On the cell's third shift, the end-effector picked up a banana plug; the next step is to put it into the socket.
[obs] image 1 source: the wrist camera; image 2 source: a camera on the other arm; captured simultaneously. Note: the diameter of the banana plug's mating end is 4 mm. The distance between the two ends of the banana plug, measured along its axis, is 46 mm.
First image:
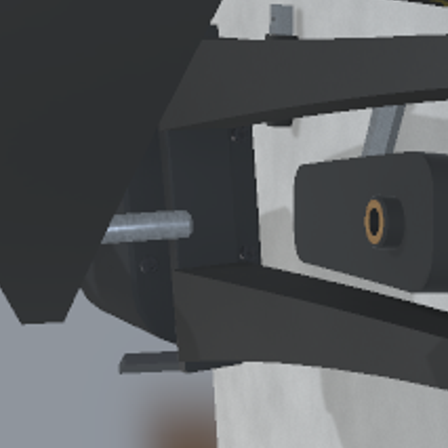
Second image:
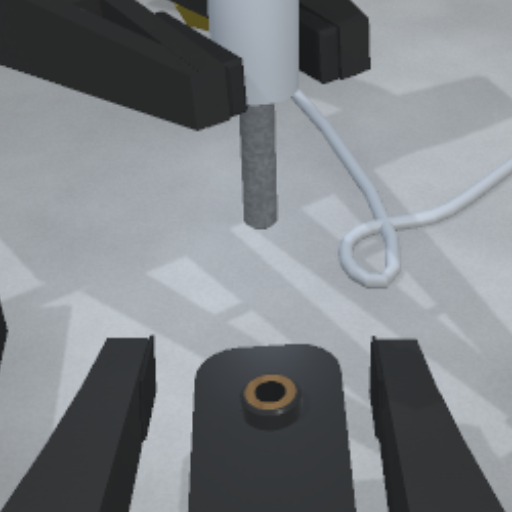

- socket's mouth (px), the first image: (374, 221)
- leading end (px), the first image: (190, 223)
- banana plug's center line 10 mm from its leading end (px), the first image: (121, 228)
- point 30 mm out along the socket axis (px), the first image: (178, 220)
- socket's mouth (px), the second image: (270, 391)
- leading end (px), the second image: (260, 223)
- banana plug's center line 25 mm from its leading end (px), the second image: (254, 25)
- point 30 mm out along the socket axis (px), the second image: (255, 207)
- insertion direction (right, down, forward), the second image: [0.01, 0.80, 0.60]
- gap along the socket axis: 2.8 cm
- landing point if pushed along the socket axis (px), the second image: (274, 395)
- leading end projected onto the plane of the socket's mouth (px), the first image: (372, 225)

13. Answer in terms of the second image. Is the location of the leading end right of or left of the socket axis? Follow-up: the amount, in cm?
0.0 cm

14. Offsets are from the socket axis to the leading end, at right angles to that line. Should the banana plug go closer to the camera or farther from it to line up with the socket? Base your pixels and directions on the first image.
Closer

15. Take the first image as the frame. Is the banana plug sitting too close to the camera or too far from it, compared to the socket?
Too far
